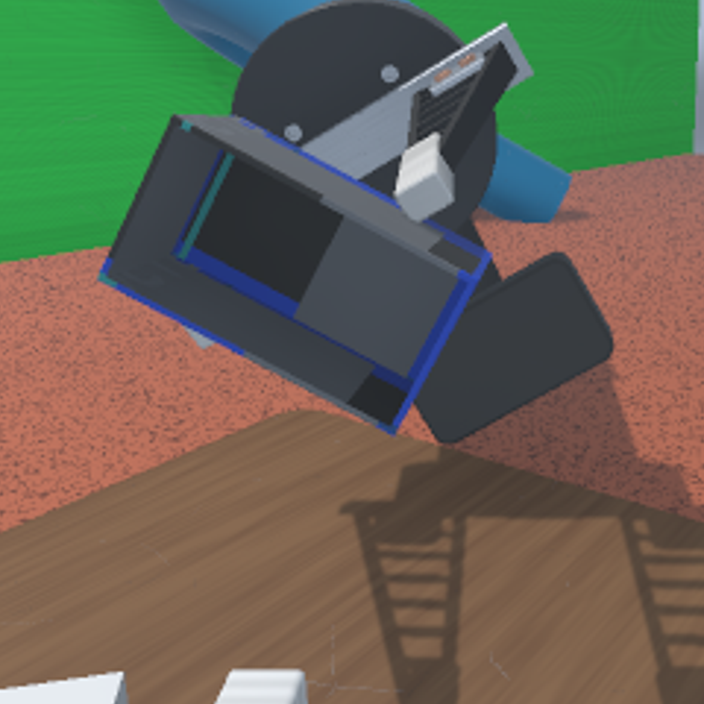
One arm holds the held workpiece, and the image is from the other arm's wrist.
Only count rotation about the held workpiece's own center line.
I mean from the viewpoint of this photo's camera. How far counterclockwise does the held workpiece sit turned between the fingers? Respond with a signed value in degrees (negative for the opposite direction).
31
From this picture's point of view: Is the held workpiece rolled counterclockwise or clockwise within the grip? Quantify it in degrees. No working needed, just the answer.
31° counterclockwise
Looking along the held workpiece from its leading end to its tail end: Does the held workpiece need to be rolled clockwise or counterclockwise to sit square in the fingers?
Clockwise
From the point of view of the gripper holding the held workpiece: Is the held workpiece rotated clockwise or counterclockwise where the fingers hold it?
Clockwise
